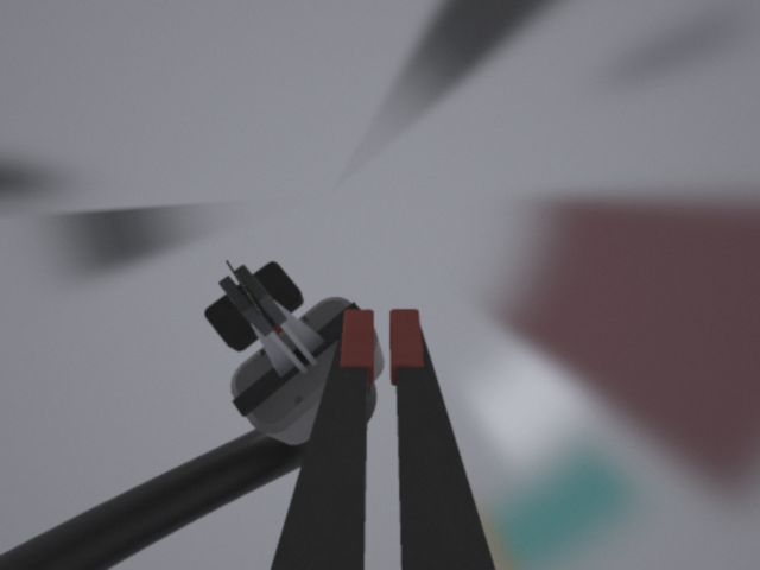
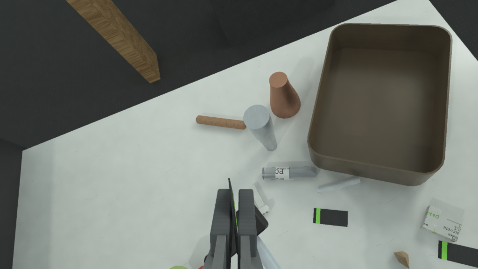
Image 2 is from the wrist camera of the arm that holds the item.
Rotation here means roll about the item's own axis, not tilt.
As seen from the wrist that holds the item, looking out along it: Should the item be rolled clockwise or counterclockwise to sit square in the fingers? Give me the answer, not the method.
Clockwise
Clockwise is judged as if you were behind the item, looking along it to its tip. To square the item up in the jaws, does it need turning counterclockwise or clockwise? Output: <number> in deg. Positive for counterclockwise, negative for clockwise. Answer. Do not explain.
-7.4
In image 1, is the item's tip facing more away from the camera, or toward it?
Toward
